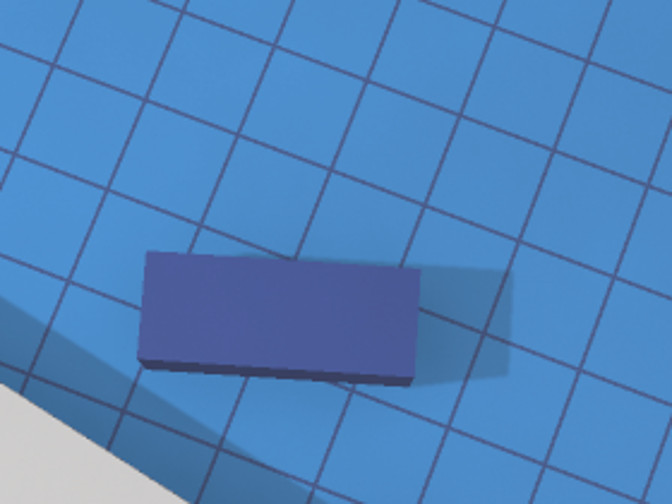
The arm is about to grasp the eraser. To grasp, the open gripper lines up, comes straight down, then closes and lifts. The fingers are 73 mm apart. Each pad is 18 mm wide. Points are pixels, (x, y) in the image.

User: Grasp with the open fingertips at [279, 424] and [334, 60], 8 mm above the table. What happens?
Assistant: It's held firmly, and lifts cleanly.
